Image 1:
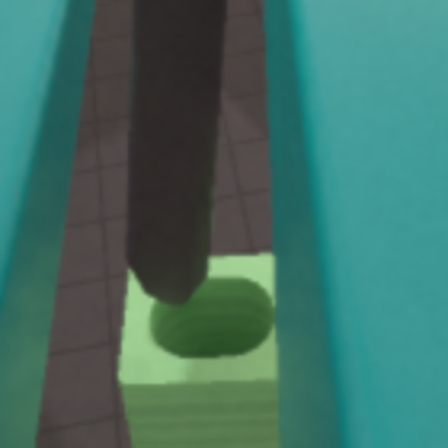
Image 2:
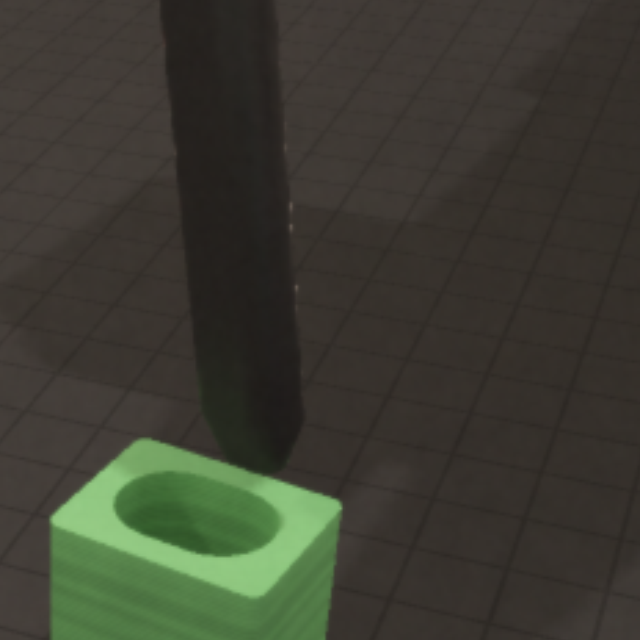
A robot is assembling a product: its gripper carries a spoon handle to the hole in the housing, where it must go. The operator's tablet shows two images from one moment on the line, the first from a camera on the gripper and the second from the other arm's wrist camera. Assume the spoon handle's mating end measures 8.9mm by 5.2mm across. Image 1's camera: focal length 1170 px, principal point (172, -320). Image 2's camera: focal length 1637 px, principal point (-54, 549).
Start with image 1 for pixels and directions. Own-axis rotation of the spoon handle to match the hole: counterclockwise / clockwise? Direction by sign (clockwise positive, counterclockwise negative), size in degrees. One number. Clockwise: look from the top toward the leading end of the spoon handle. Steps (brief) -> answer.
Across its leading end, its midline runs from (142, 279) to (188, 298)
Matched to the hole, that would run from (139, 287) to (191, 291)
So it's rolled about 21° clockwise
Answer: -21

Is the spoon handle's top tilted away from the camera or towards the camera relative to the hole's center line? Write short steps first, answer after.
If it were straight, the spoon handle would be seen about 42° from end-on
It's seen about 40° from end-on
Its top leans 42 - 40 = 2° towards the camera, so its leading end points away from the camera
Answer: Towards

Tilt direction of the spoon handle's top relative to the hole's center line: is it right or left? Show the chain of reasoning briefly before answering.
Leading end at (165, 289)
30 mm back along its center line: (177, 56)
If it were straight, that would be at (124, 55)
The difference has a component of 51.2 px right
At about 10.67 px/mm, that's 51.2 / 10.67 = 4.8 mm
Its top leans asin(4.8 / 30) = 9° that way, so its leading end points left
Answer: Right

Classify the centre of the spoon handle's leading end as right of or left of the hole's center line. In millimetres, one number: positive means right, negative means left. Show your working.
Leading end at (165, 289), hole at (211, 316)
Gap along the axis ≈ 5.6 mm
Pushed straight in, it lands at (172, 328)
Its miss has a component of 41.2 px left
Scale that way ≈ 9.5 px/mm
Offset = 41.2 / 9.5 = 4.3 mm
Answer: -4.3
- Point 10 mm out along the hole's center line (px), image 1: (200, 245)
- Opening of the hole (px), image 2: (195, 512)
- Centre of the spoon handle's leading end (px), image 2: (255, 460)
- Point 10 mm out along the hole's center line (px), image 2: (202, 403)
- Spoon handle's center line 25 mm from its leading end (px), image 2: (228, 139)
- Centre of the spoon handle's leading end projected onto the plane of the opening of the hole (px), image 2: (250, 520)

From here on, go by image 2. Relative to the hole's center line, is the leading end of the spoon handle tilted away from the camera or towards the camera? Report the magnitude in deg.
Towards, 5°
